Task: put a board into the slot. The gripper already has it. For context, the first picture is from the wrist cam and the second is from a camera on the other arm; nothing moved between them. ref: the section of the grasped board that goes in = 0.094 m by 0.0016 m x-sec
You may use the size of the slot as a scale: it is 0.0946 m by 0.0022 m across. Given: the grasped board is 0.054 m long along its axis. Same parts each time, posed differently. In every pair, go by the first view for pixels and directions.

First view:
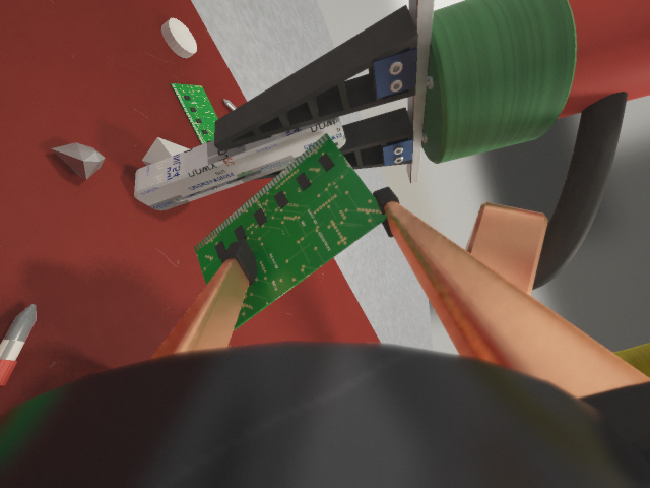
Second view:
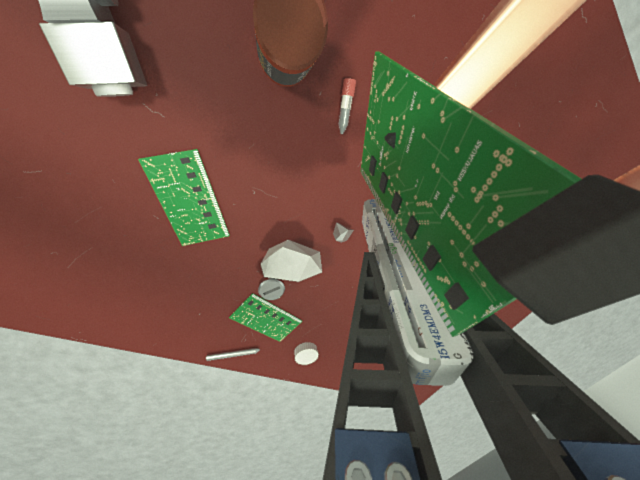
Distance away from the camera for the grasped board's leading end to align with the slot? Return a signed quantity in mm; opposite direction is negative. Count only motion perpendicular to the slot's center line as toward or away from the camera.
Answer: 0

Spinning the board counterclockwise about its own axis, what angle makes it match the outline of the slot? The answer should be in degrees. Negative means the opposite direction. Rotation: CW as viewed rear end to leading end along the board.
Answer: -13

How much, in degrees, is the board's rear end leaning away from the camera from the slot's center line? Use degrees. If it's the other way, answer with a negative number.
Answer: -6

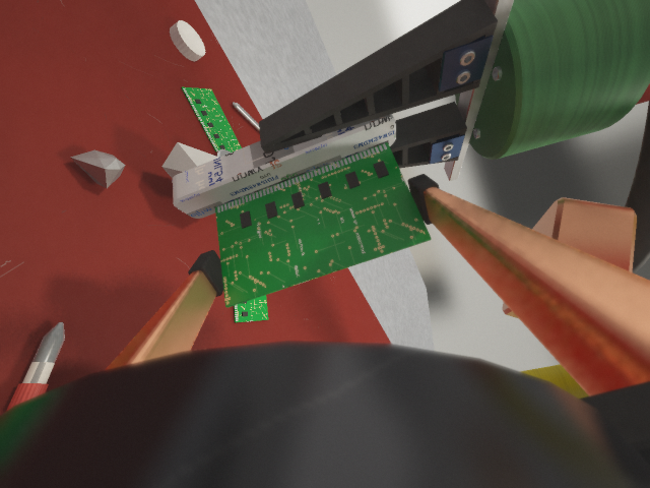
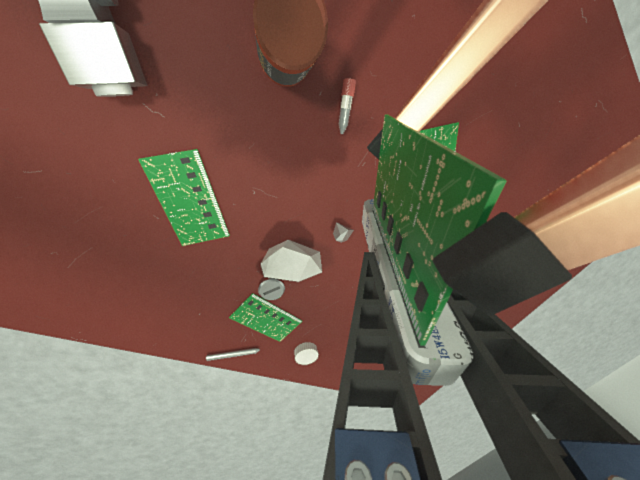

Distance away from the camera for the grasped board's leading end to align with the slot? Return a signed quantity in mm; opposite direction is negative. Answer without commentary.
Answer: 0

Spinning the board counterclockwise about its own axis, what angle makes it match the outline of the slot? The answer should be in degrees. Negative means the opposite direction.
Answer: 0

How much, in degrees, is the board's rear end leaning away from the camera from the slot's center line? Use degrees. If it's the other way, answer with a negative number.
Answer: 0

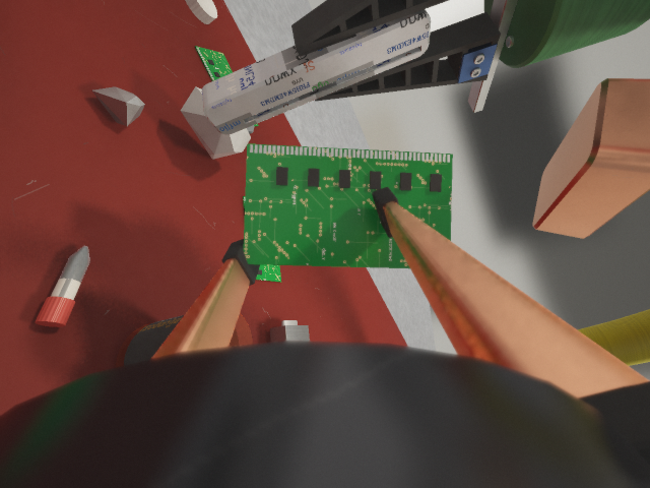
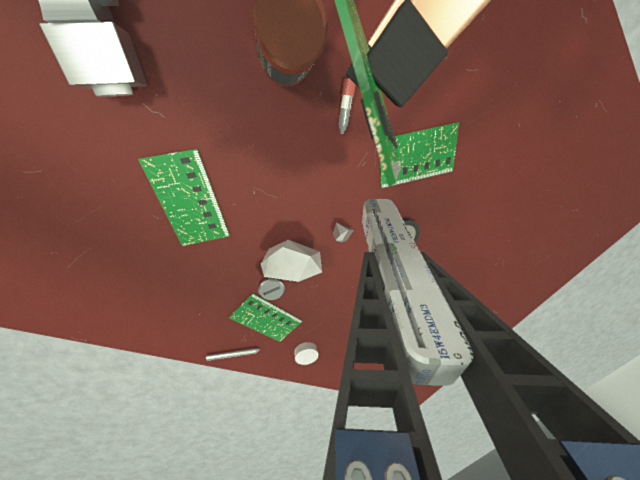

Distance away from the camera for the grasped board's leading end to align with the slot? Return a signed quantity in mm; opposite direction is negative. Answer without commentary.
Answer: -3

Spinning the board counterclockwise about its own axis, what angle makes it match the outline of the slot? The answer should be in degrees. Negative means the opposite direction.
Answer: 15

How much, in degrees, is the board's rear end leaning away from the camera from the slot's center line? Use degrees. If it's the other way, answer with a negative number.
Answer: 19

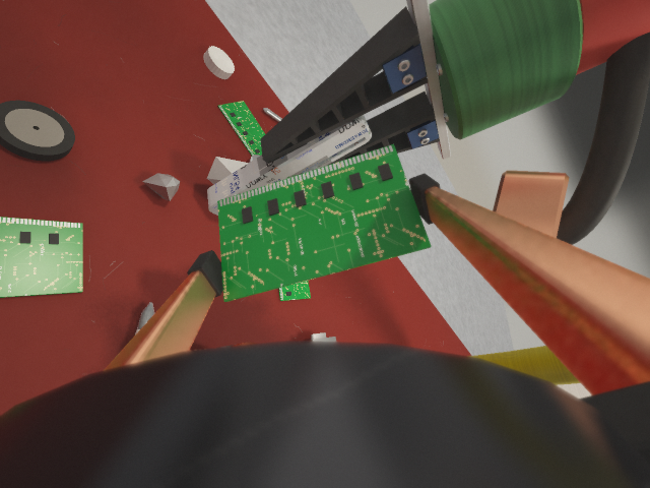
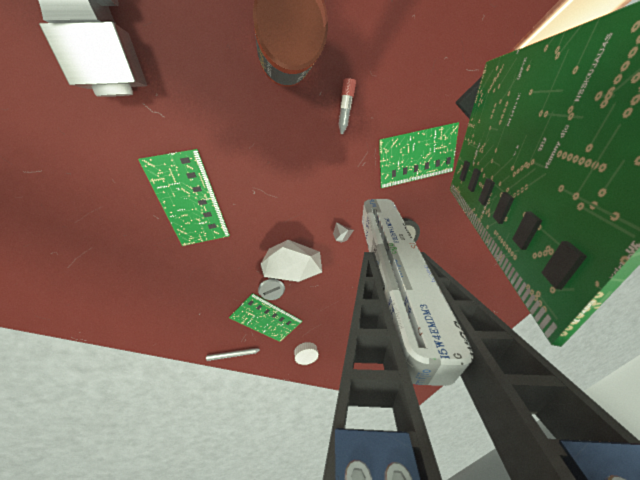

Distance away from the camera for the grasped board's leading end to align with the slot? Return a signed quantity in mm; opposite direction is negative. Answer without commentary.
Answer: 29

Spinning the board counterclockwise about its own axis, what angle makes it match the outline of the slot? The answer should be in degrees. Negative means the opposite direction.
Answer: 13

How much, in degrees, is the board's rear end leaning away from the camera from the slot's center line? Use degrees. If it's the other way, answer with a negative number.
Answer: 2
